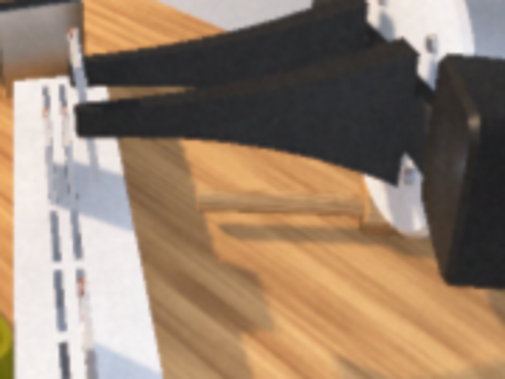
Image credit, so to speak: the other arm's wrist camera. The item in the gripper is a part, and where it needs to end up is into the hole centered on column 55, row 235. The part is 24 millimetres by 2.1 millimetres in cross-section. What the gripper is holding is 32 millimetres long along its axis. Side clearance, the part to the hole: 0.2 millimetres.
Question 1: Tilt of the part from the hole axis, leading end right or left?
right

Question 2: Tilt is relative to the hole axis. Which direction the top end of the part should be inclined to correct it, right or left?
It should be inclined to the right.

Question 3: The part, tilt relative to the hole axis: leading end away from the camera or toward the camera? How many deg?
away, 1°

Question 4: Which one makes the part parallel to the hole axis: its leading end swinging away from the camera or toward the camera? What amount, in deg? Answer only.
toward, 1°

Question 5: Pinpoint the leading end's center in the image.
[93, 157]

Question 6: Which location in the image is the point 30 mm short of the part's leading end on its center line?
[75, 54]

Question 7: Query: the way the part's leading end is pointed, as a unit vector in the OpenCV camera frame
[0.10, 0.67, 0.74]

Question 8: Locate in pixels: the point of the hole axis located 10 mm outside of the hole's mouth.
[52, 205]

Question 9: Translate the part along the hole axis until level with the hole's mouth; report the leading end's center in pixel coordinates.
[97, 232]

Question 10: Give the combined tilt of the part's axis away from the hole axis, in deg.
6°
